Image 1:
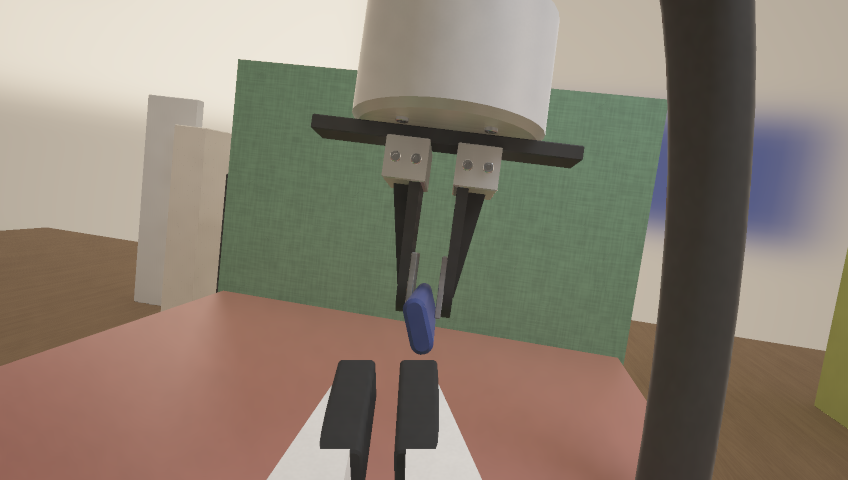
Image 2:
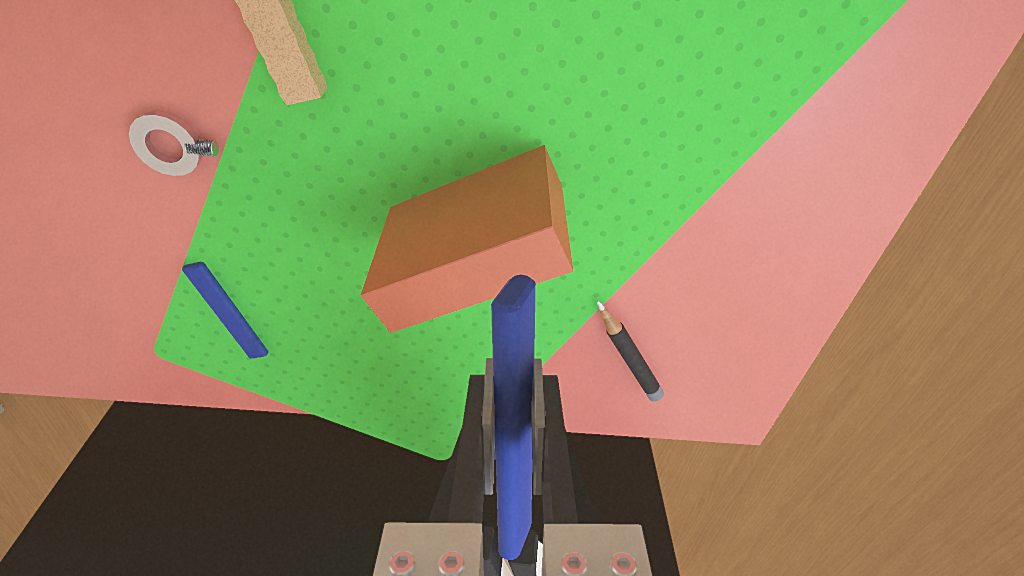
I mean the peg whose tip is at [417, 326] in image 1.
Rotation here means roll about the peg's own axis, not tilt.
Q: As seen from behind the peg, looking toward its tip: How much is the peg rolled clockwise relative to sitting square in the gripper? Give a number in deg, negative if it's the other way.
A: 20
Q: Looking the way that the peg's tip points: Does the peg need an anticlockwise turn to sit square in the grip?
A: yes
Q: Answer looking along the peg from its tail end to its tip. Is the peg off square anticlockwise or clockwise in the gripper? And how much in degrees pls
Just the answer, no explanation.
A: 20 deg clockwise
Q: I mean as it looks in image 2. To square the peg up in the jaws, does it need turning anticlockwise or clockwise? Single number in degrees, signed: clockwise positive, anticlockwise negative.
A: -20
